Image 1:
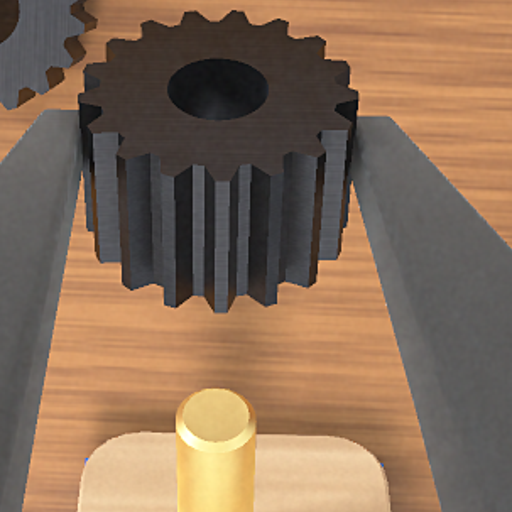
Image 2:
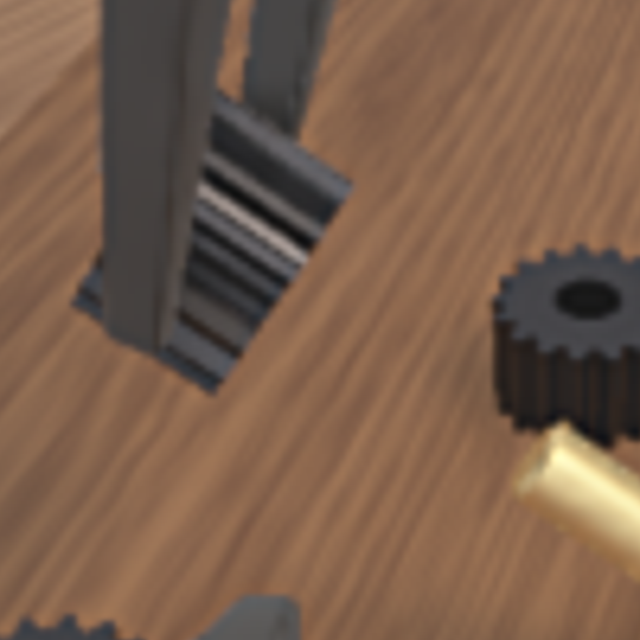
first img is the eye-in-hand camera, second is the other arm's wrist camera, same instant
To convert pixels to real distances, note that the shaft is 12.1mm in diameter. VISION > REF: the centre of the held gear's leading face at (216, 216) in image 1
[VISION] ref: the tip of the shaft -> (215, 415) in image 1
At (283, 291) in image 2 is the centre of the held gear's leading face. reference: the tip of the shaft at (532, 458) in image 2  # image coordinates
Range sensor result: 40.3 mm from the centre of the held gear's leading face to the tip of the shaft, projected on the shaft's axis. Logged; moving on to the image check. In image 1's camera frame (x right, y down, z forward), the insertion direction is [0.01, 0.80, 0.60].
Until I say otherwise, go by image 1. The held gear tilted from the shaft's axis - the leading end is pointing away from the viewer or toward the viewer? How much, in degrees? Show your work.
If it were straight, the held gear would be seen about 47° from end-on
It's seen about 47° from end-on
Its back end leans 47 - 47 = 0°
Answer: 0°
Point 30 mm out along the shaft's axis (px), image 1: (216, 272)
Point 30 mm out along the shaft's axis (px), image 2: (348, 334)
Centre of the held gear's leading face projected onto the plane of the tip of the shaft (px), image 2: (532, 458)
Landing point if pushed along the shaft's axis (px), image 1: (215, 415)
